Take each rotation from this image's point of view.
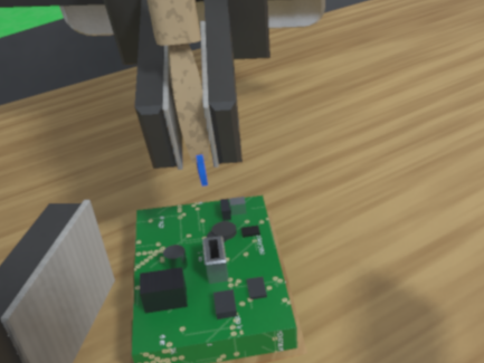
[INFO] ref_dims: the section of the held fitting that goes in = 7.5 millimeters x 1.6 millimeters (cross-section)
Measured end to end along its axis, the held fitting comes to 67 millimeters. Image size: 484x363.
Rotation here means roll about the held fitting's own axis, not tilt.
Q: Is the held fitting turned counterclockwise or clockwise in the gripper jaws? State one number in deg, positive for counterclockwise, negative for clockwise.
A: 9
